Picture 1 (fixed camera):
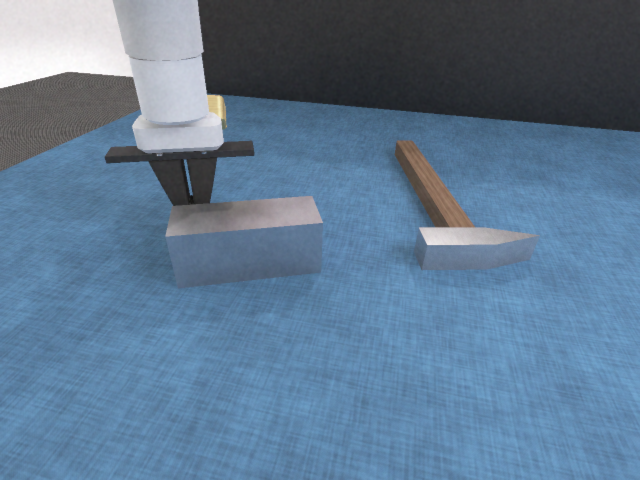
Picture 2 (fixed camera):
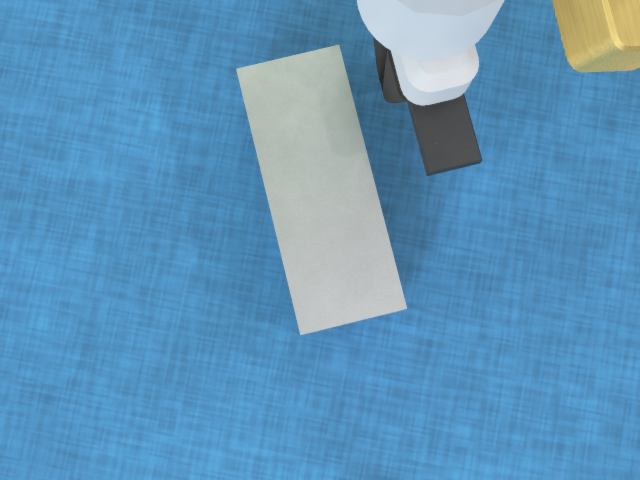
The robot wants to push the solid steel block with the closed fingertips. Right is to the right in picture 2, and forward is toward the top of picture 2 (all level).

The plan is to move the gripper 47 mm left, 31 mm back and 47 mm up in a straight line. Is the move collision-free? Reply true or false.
false
